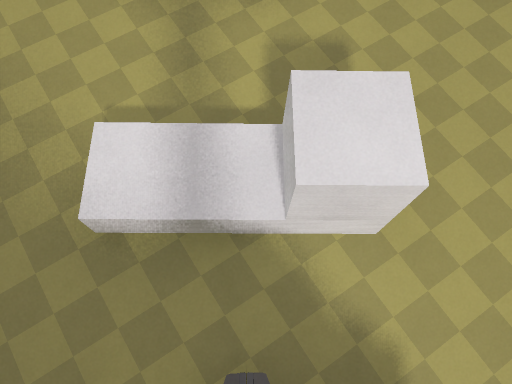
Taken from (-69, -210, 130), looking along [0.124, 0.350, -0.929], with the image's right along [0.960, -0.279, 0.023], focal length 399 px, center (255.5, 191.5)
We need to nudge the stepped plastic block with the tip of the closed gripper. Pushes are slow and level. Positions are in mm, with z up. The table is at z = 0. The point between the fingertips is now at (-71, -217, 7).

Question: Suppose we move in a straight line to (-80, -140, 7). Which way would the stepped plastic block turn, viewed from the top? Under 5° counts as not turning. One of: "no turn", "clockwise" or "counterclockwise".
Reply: clockwise

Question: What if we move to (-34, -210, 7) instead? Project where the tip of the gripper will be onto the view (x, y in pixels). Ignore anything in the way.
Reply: (361, 313)

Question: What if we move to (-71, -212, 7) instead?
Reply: (241, 360)

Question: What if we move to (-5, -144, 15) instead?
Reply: (372, 97)
